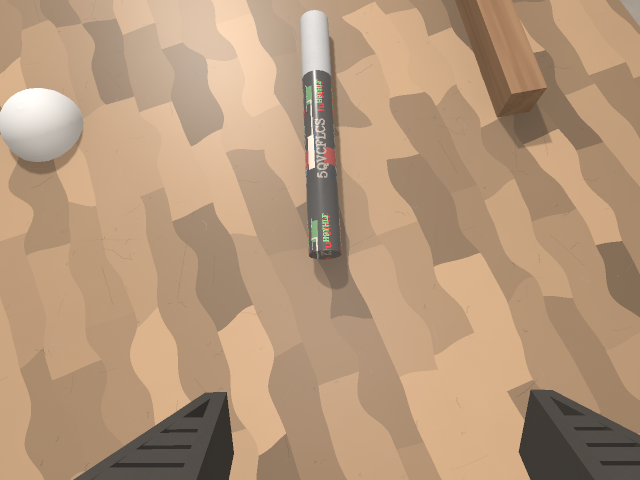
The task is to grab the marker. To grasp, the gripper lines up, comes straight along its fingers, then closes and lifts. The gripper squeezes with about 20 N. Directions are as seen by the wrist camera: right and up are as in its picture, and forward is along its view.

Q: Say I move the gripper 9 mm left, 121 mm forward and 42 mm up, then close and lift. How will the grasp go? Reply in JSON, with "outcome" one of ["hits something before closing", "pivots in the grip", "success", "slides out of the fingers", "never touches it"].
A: {"outcome": "success"}

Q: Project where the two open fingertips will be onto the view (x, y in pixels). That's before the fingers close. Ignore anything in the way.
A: [260, 236] and [393, 234]
